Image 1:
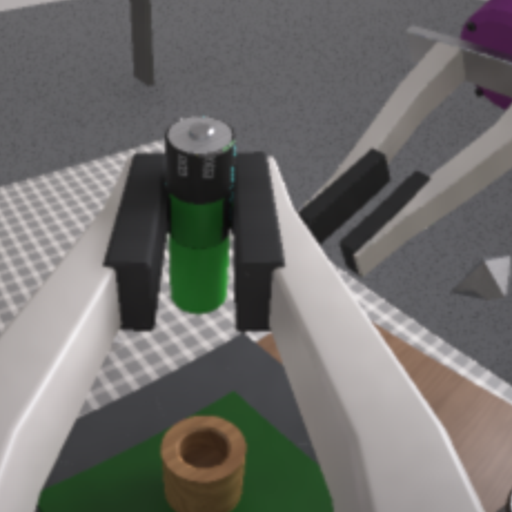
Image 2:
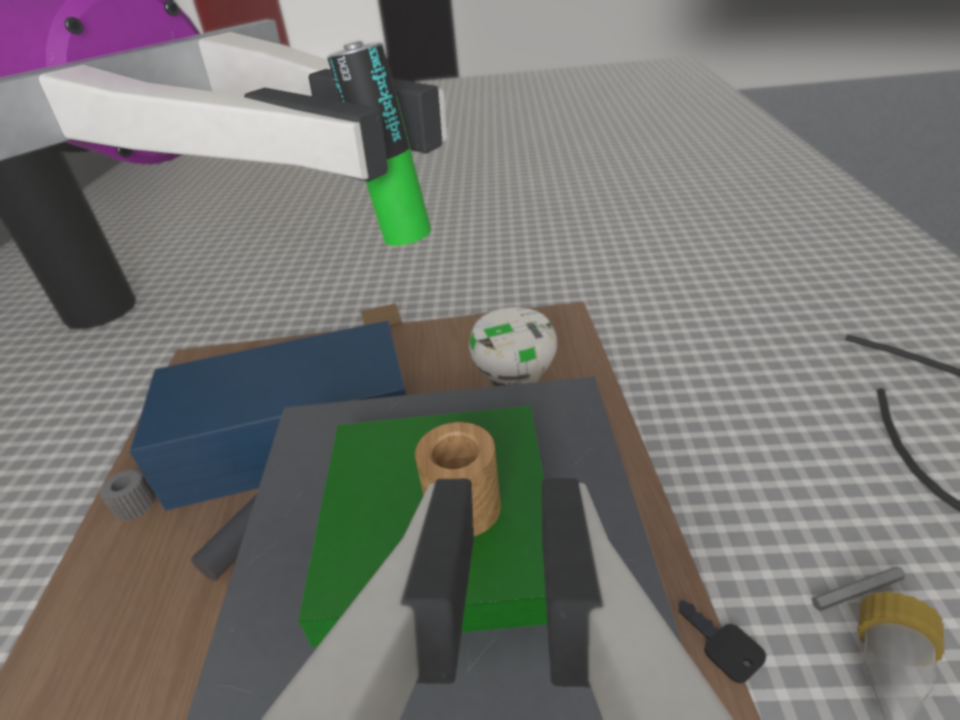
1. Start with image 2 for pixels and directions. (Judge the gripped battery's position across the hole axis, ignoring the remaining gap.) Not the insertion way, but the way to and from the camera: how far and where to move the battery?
5 mm closer to the camera
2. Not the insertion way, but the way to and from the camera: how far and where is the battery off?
5 mm too far from the camera
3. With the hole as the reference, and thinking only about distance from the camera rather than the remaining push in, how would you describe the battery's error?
Further from the camera than the target
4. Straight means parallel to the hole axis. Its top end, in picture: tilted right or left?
left
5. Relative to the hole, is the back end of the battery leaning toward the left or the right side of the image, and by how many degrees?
Toward the left side, 6 degrees
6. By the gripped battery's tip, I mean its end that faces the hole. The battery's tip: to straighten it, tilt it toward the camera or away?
Away, by 4°.
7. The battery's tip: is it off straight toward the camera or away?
Toward, by 4°.
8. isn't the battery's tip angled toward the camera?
yes
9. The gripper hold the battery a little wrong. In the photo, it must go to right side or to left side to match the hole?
Right side
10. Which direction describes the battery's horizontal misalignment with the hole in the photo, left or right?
Left
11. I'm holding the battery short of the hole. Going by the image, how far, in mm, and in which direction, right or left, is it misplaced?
4 mm, left
